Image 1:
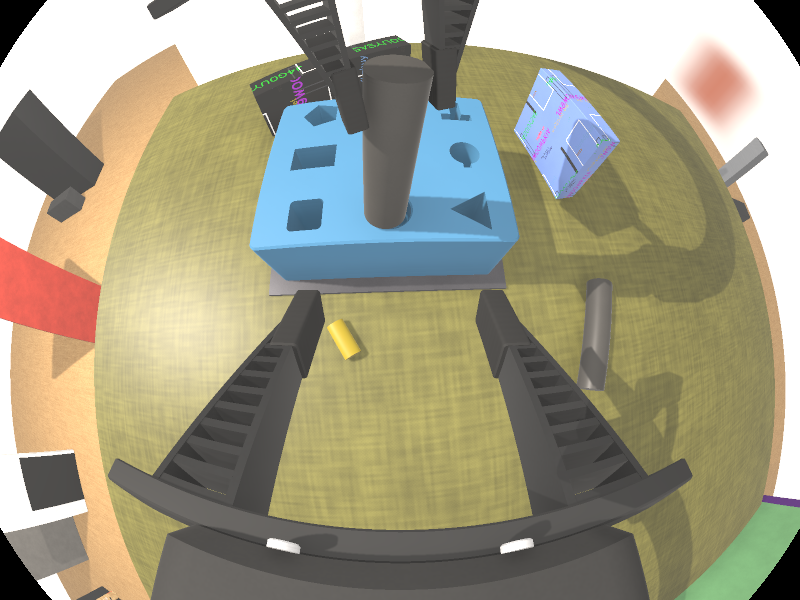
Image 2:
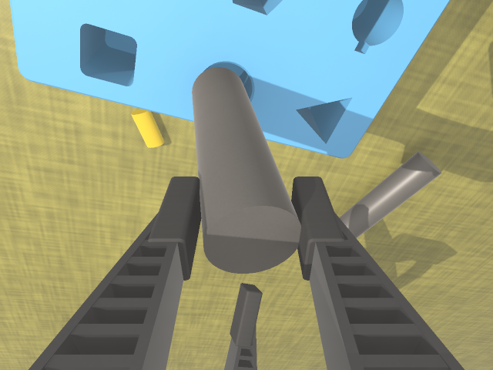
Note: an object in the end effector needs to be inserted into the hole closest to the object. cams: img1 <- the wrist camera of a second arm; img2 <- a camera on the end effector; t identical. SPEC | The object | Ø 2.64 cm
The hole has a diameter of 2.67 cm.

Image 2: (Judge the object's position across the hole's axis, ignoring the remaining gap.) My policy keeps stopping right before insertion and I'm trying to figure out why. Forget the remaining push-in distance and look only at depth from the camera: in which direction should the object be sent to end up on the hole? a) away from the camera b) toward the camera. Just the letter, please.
b
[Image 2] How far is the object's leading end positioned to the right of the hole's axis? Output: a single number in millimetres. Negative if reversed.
-3.9
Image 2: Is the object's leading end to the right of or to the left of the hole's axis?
Left
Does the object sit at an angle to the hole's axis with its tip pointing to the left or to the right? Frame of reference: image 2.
Left
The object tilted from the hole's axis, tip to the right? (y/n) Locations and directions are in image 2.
No
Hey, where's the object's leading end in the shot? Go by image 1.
(385, 211)
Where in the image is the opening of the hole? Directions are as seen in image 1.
(390, 209)
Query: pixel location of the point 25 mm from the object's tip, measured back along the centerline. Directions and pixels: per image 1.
(387, 186)
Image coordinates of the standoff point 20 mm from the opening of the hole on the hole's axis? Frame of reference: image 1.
(389, 191)
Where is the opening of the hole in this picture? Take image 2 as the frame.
(226, 90)
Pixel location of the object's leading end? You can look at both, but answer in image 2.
(218, 93)
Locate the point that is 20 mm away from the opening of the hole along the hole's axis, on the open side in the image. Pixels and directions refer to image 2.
(227, 108)
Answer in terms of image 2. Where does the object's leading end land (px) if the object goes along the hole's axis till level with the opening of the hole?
(218, 92)
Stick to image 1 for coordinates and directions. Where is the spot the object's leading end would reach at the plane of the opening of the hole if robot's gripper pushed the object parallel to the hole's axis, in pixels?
(385, 212)
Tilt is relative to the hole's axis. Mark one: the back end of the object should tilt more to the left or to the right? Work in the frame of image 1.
left
